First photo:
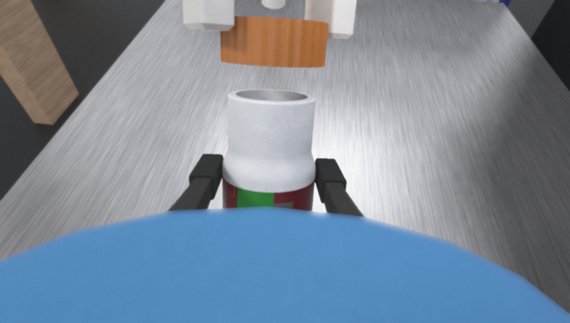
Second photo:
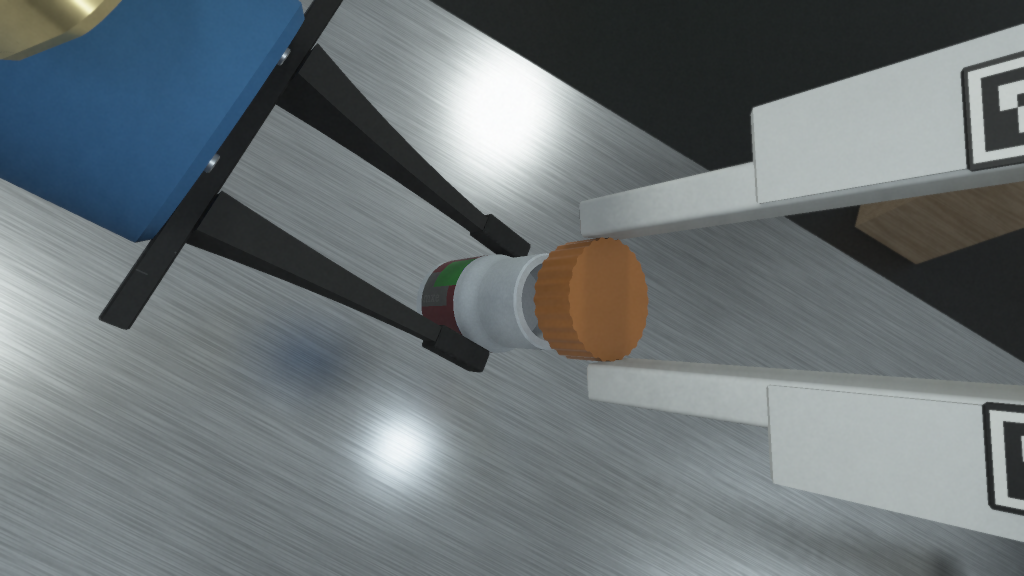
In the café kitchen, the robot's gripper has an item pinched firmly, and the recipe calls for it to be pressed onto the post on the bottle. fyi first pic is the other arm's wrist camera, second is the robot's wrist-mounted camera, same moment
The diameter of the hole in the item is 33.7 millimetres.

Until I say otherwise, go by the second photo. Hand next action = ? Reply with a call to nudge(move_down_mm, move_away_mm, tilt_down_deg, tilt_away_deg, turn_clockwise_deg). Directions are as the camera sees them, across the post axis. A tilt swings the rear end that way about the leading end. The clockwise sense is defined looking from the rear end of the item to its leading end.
nudge(0.0, 0.0, 0, 0, 0)
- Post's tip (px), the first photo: (271, 94)
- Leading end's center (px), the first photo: (273, 63)
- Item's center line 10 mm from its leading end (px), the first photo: (274, 33)
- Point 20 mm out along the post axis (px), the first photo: (274, 37)
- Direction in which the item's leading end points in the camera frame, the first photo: [-0.05, 0.94, 0.34]
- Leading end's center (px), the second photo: (576, 300)
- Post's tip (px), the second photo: (551, 301)
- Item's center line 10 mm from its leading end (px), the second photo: (601, 299)
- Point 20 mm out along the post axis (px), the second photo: (597, 299)
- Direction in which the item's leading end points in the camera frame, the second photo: [-0.65, 0.05, 0.76]
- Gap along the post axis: 11 mm
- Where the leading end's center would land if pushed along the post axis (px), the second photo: (551, 301)
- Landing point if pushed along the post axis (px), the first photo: (271, 94)
